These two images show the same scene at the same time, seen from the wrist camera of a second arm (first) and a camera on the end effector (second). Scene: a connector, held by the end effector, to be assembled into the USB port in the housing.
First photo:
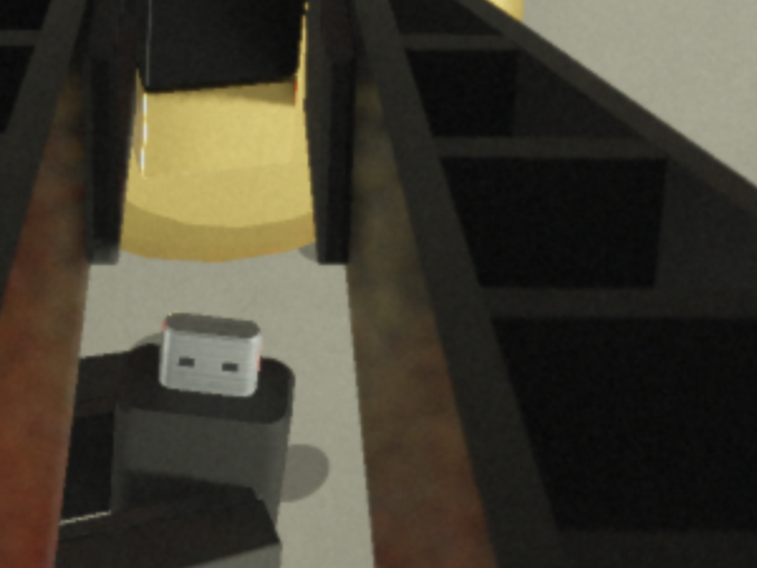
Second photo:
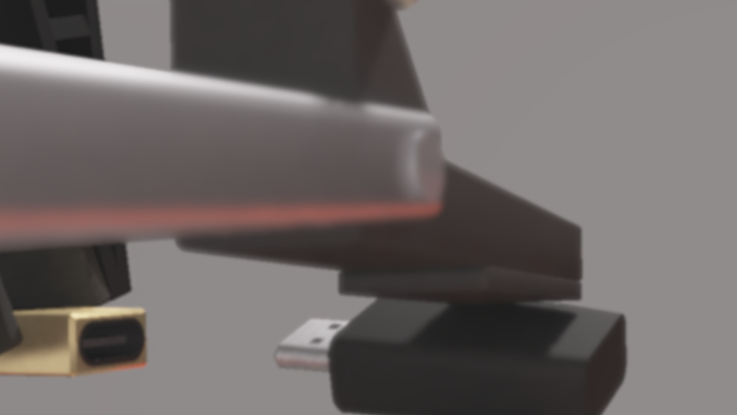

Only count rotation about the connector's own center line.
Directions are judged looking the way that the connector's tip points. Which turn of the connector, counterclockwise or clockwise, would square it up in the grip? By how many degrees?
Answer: clockwise, 23°

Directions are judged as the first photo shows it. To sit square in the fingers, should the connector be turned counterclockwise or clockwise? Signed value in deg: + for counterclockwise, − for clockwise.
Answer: 23
